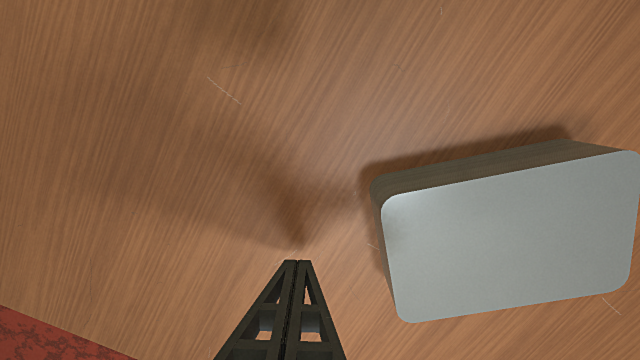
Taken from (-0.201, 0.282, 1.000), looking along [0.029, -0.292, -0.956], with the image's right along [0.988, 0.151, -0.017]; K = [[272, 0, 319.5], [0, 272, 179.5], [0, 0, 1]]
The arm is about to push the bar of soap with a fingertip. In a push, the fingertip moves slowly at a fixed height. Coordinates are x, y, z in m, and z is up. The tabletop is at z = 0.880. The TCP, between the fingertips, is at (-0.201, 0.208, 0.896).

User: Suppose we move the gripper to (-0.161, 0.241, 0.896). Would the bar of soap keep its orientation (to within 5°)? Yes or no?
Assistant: No

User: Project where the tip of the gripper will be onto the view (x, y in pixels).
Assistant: (405, 213)
